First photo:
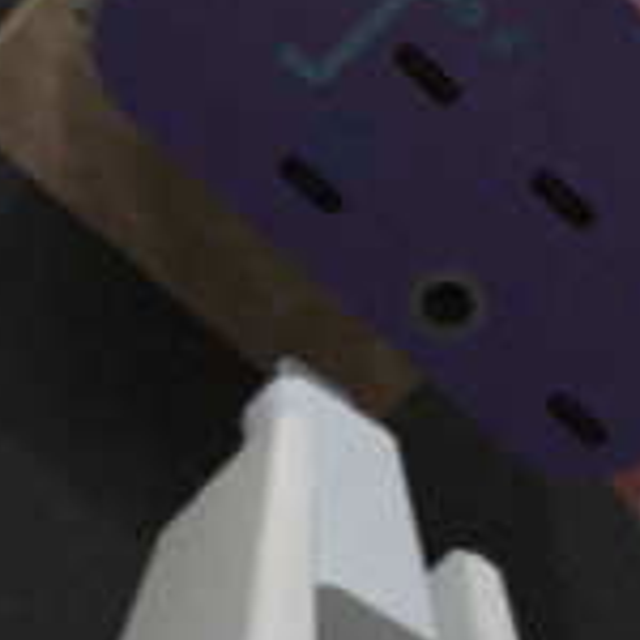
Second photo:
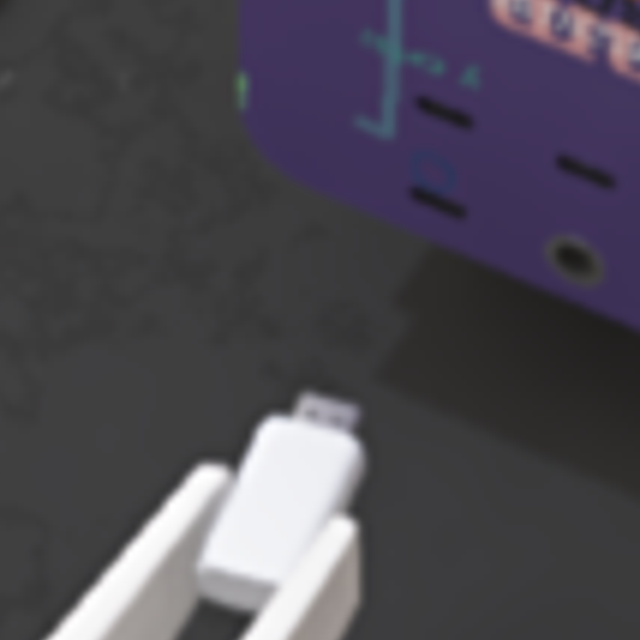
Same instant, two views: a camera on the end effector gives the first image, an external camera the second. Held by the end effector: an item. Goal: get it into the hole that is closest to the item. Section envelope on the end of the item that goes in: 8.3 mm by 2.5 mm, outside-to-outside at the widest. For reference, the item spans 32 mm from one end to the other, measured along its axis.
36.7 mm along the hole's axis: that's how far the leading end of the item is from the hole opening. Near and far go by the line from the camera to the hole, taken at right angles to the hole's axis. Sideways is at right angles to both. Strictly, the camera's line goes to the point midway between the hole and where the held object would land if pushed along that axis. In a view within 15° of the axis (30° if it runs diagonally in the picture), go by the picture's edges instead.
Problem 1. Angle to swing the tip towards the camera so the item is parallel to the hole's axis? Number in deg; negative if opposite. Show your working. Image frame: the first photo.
Tip at (311, 385)
30 mm back along its center line: (349, 622)
If it were straight, that would be at (292, 597)
The difference has a component of 22.2 px farther from the camera
At about 11.59 px/mm, that's 22.2 / 11.59 = 1.9 mm
Its back end leans asin(1.9 / 30) = 4° that way, so its tip points closer to the camera
Answer: -4
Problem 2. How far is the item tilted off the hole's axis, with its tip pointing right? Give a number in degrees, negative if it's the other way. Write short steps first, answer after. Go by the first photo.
Tip at (311, 385)
30 mm back along its center line: (349, 622)
If it were straight, that would be at (292, 597)
The difference has a component of 60.4 px right
At about 13.8 px/mm, that's 60.4 / 13.8 = 4.4 mm
Its back end leans asin(4.4 / 30) = 8° that way, so its tip points left
Answer: -8
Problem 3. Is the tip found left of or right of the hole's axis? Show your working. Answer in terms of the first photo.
Tip at (311, 385), hole at (311, 185)
Gap along the axis ≈ 36.7 mm
Pushed straight in, it lands at (327, 214)
Its miss has a component of 18.8 px right
Scale that way ≈ 9.16 px/mm
Offset = 18.8 / 9.16 = 2.1 mm
Answer: right
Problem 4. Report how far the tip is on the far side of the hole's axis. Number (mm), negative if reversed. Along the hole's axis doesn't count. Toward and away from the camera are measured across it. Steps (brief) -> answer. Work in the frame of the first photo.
The first photo: tip at (311, 385), hole at (311, 185)
The second photo: tip at (332, 406), hole at (438, 202)
Let g be the gap along the axis, d the offset away from the first photo's camera, and s the offset to the right in the first photo
s ≈ 2.1 mm
In the first photo it looks 17.6 mm out along the axis: 0.4 g + 0.92 d - 0.01 s = 17.6
In the second photo it looks 29.4 mm out along the axis: 0.8 g + 0.32 d - 0.5 s = 29.4
Solving: g = 36.8 mm, d = 3.2 mm
Answer: 3.2
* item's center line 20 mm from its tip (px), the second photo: (280, 518)
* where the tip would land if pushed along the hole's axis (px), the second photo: (461, 219)
